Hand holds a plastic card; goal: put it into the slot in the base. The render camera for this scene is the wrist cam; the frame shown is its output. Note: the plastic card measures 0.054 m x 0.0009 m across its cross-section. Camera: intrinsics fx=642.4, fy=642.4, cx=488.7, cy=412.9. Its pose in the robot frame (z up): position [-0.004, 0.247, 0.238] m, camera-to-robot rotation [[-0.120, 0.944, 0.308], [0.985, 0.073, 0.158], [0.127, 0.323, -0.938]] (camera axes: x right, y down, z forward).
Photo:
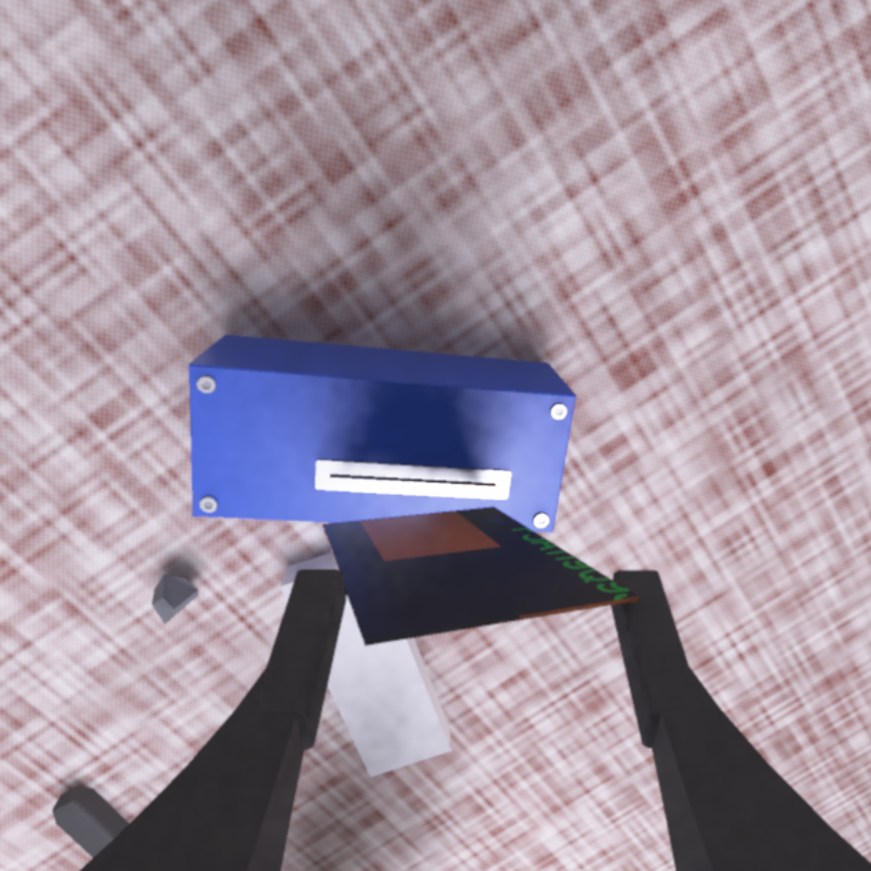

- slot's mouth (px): (414, 480)
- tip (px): (411, 516)
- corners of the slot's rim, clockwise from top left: (333, 474), (493, 483), (492, 486), (333, 477)
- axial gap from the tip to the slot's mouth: 14.0 mm
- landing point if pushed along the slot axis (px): (411, 496)
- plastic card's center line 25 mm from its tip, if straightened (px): (413, 559)

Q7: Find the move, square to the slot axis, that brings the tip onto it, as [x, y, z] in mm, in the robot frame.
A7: [-5.7, 0.6, 0.0]

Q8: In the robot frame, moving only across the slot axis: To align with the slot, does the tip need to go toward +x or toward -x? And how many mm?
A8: 5.7 mm -x

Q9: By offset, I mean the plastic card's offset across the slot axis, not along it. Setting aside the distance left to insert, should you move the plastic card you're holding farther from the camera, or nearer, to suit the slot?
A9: Nearer

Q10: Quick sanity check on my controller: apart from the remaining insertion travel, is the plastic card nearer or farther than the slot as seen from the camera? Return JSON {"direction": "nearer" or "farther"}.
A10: {"direction": "farther"}

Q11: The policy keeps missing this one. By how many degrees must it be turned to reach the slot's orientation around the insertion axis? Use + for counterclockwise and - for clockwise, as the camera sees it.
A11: -4.9°

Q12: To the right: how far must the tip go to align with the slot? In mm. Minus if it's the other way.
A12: 1.3

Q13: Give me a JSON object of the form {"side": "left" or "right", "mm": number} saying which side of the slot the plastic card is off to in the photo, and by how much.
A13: {"side": "left", "mm": 1.3}

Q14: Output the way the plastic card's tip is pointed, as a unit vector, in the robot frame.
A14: [0.26, -0.18, -0.95]

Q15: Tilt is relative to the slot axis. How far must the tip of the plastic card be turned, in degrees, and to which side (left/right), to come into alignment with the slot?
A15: 12.1 degrees, right

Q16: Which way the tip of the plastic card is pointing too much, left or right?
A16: It points too much to the left.

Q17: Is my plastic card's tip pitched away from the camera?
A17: Yes.

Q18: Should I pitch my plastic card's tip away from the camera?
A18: No.

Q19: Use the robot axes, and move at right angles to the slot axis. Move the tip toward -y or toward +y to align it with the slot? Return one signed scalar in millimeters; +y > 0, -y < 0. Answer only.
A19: 0.6
